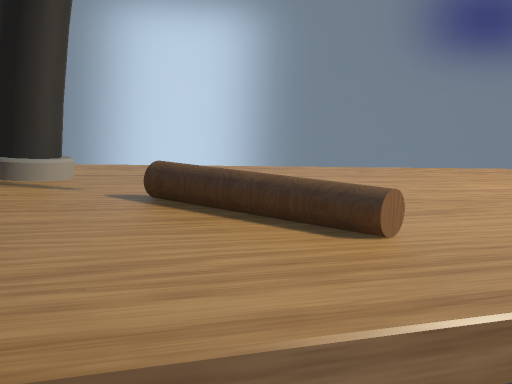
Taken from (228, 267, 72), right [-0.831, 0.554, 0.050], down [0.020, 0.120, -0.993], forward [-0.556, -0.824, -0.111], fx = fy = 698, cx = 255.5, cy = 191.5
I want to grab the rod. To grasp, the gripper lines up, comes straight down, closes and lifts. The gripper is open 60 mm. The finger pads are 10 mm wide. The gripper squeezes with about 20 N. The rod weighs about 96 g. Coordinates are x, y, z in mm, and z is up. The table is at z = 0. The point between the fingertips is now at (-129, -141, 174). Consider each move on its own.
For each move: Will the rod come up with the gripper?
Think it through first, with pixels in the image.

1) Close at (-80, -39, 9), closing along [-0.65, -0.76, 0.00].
Open fingertips: (394, 232) and (387, 217)
Their height above the table: 9 mm
Way in: clear.
The fingers overlap it by 22 mm from their tips.
They only catch its edge, so the first finger pushes it aside.
Answer: No.

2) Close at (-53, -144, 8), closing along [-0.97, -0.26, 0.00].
Open fingertips: (231, 207) and (286, 202)
Their height above the table: 8 mm
Way in: clear.
The fingers overlap it by 23 mm from their tips.
Width at the pads: 30 mm
Once gripped, the pads press on it head-on.
Weight: about 96 g
Center of mass: (259, 194), 2 mm horizontally from the middle of where it's gripped
The pads can hold that.
Answer: Yes.

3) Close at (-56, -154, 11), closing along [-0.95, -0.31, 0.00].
Open fingertips: (228, 200) and (279, 195)
Their height above the table: 11 mm
Way in: clear.
The fingers overlap it by 19 mm from their tips.
Width at the pads: 30 mm
Once gripped, the pads press on it head-on.
Weight: about 96 g
Center of mass: (259, 194), 8 mm horizontally from the middle of where it's gripped
The pads can hold that.
Answer: Yes.
